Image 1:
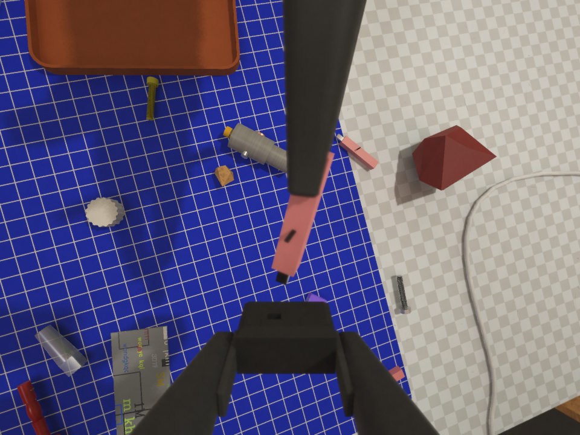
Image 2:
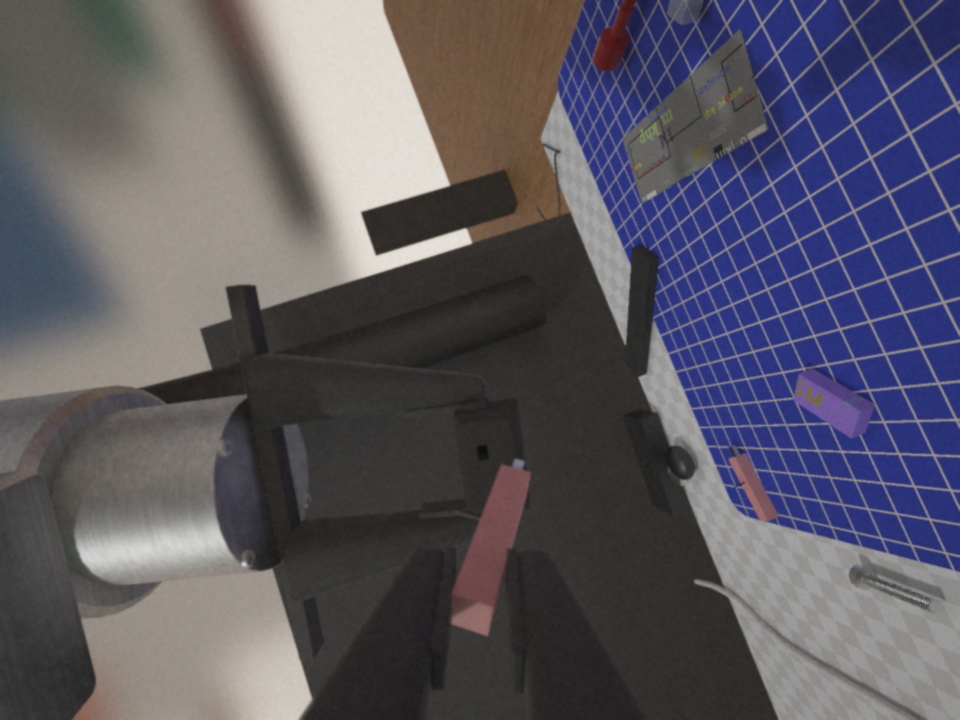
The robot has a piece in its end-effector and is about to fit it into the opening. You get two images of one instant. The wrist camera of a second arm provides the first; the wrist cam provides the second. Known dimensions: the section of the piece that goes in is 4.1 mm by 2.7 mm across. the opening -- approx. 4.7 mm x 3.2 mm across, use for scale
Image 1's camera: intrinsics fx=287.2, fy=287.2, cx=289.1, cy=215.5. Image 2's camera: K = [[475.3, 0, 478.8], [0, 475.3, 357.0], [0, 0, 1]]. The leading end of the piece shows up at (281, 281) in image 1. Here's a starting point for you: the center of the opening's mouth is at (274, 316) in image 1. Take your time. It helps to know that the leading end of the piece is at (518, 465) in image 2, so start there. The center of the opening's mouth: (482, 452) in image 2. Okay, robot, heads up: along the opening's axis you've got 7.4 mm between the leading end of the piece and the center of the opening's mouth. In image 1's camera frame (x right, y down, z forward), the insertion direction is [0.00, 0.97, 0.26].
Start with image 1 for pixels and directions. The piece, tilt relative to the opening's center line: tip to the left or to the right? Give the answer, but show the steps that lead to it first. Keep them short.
Tip at (281, 281)
30 mm back along its center line: (302, 208)
If it were straight, that would be at (281, 200)
The difference has a component of 20.3 px to the right
At about 3.06 px/mm, that's 20.3 / 3.06 = 6.6 mm
Its tail end leans asin(6.6 / 30) = 13° that way, so its tip points to the left
Final answer: left
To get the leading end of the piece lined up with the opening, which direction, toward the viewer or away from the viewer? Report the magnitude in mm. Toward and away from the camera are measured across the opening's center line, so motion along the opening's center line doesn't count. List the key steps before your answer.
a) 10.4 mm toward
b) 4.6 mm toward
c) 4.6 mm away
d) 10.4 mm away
Image 1: tip at (281, 281), opening at (274, 316)
Image 2: tip at (518, 465), opening at (482, 452)
Let g be the gap along the axis, d the offset away from image 1's camera, and s the offset to the right in image 1
s ≈ 2.8 mm
In image 1 it looks 12.0 mm out along the axis: 0.83 g + 0.56 d - 0.01 s = 12.0
In image 2 it looks 10.6 mm across the axis (right is positive): 0.91 d + 0.42 s = 10.6
Solving: g = 7.5 mm, d = 10.4 mm
Final answer: a
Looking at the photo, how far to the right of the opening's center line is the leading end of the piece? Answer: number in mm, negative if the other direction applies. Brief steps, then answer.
Tip at (281, 281), opening at (274, 316)
Gap along the axis ≈ 7.4 mm
Pushed straight in, it lands at (281, 299)
Its miss has a component of 7.9 px to the right
Scale that way ≈ 2.84 px/mm
Offset = 7.9 / 2.84 = 2.8 mm
Final answer: +2.8
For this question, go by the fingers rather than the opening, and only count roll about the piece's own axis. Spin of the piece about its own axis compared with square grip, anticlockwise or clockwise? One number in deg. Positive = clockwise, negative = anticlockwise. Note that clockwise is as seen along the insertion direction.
+6
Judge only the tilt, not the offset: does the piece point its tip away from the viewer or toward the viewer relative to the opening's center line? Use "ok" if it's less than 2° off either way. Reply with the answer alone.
away
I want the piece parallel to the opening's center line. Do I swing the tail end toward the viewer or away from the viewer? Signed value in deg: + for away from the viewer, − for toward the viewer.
+13
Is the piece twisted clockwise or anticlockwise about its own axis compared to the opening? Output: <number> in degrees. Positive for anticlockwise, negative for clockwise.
-17
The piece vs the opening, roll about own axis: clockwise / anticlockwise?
clockwise
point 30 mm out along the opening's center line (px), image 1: (272, 230)
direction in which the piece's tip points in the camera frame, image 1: [-0.23, 0.87, 0.44]
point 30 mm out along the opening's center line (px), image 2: (471, 494)
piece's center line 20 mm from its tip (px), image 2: (503, 513)
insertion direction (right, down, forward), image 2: [0.09, -0.13, 0.99]
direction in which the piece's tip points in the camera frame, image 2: [0.26, -0.38, 0.89]
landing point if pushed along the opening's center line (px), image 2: (518, 456)
